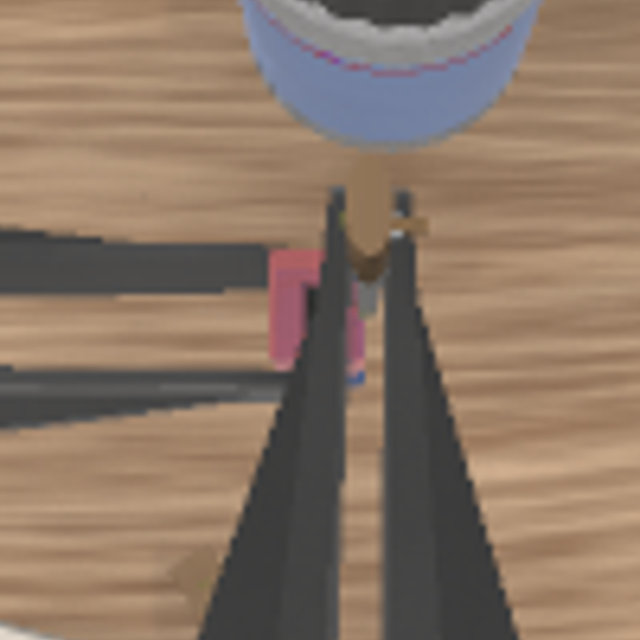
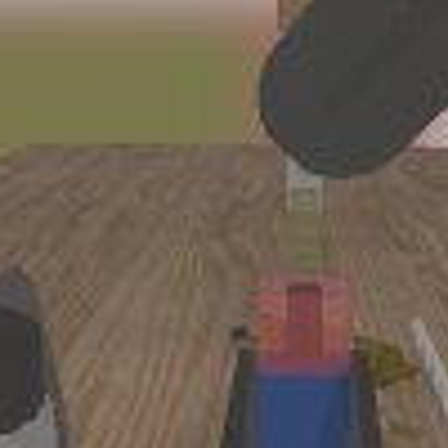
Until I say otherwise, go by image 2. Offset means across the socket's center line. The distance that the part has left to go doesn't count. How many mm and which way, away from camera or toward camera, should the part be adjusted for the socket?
6 mm toward the camera.

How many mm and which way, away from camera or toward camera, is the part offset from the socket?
6 mm away from the camera.

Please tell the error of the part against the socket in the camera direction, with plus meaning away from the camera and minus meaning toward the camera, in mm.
+6 mm
